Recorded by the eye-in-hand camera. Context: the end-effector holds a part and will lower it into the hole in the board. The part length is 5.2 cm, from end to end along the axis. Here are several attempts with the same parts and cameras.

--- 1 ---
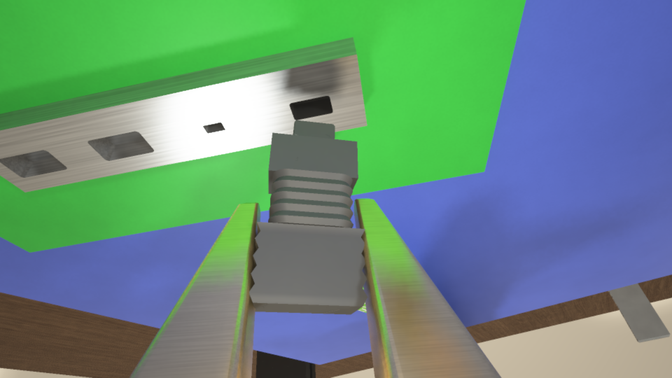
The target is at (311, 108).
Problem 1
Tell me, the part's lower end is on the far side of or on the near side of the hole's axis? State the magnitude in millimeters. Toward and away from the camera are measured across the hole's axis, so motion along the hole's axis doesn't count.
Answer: 0.4 mm to the near side
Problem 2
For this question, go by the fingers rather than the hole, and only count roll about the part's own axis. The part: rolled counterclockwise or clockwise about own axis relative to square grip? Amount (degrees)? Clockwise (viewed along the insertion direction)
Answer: 6.4 deg clockwise
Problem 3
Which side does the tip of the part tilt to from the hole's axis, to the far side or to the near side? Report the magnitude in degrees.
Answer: 11.0 deg to the near side

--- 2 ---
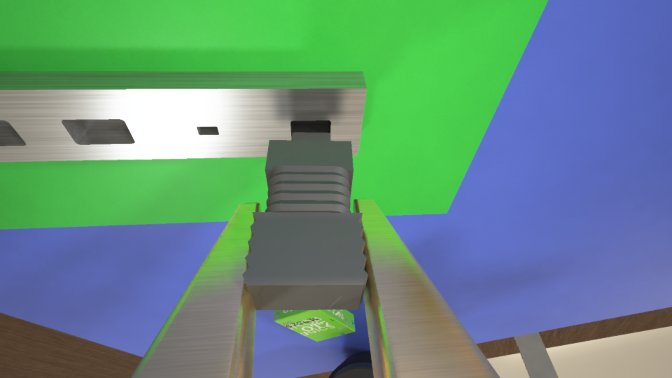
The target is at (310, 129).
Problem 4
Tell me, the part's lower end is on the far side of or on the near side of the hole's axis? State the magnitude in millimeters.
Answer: 0.3 mm to the near side
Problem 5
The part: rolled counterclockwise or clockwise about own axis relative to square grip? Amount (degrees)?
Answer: 0.0 deg
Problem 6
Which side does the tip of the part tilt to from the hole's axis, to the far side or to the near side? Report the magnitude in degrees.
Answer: 0.1 deg to the far side

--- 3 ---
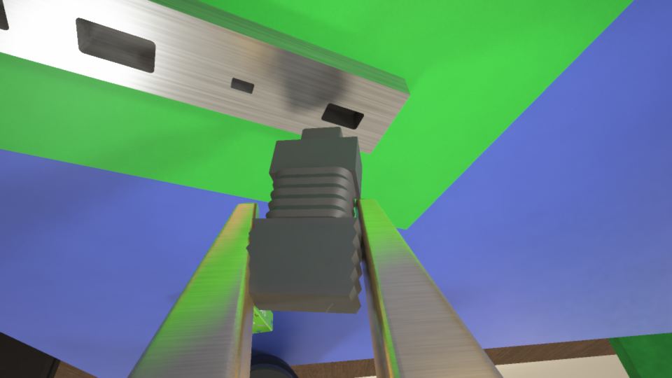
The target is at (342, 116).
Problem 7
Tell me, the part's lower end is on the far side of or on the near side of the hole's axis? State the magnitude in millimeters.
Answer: 1.2 mm to the near side
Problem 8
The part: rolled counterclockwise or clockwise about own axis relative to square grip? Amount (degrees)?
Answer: 12.0 deg counterclockwise
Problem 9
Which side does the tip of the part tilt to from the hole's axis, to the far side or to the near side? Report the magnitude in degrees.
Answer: 5.1 deg to the near side

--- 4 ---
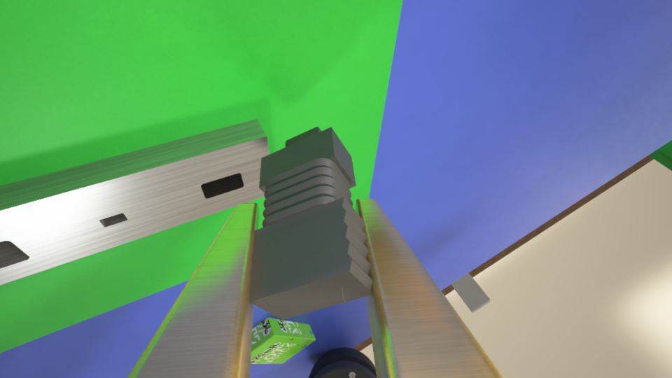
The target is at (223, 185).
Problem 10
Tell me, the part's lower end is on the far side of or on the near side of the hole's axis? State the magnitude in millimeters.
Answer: 6.9 mm to the near side
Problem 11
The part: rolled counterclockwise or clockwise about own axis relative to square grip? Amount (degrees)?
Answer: 28.8 deg counterclockwise
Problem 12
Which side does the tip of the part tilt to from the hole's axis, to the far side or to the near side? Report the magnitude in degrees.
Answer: 5.0 deg to the far side

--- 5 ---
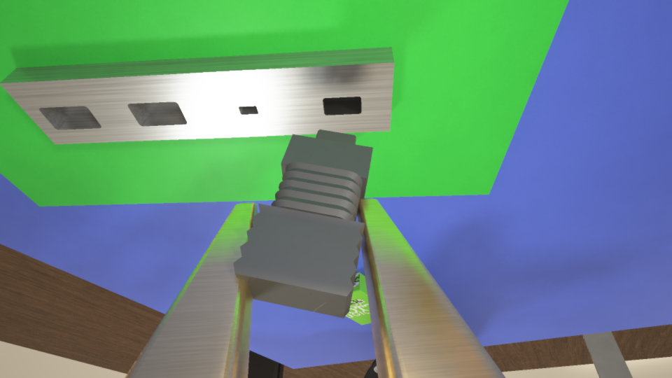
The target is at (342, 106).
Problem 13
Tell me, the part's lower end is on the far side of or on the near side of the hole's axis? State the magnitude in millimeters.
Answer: 0.7 mm to the far side
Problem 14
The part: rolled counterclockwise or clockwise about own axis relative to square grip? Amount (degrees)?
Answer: 0.3 deg counterclockwise
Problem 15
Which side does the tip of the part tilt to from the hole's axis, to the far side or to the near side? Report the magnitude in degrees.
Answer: 0.9 deg to the near side

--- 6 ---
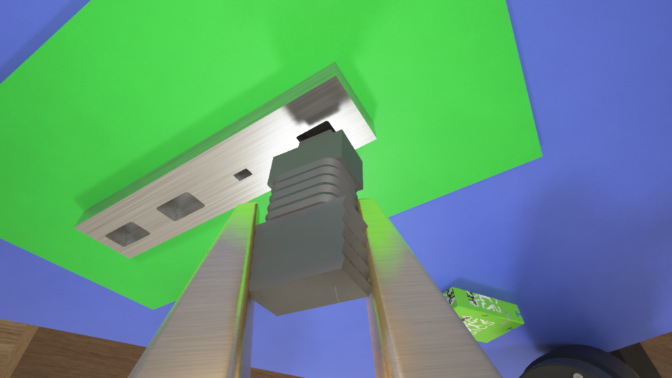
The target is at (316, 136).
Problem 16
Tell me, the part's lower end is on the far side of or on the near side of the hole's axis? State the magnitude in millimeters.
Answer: 2.7 mm to the near side
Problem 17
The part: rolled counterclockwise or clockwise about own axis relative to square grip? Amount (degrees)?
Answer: 29.7 deg counterclockwise
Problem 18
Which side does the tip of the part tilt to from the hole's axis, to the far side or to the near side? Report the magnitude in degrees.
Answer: 2.0 deg to the near side

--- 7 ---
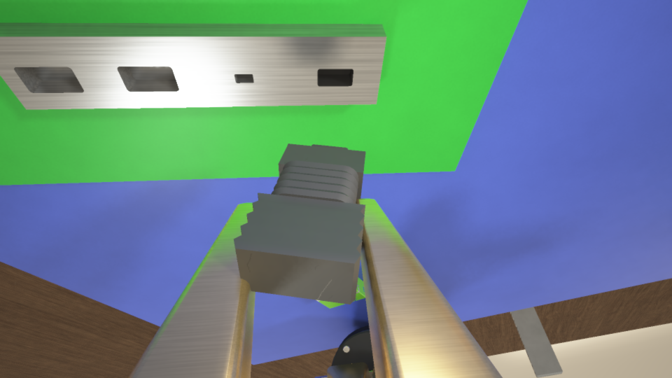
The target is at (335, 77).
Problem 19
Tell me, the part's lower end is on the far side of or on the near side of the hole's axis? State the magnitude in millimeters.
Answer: 8.4 mm to the far side
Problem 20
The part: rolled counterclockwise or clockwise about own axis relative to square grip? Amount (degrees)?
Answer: 1.5 deg clockwise
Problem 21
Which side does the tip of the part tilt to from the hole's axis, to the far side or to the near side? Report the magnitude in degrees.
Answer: 15.0 deg to the far side

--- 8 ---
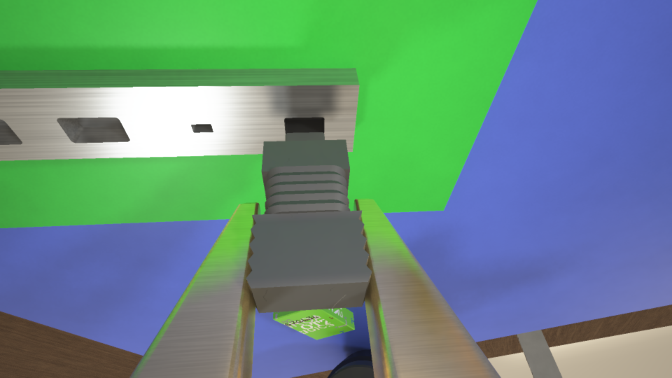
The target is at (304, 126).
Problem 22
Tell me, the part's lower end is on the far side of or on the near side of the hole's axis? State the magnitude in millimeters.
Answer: 0.0 mm
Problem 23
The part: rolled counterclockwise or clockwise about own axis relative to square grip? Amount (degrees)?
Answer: 0.0 deg
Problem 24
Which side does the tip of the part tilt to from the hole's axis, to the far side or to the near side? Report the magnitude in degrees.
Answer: 0.0 deg
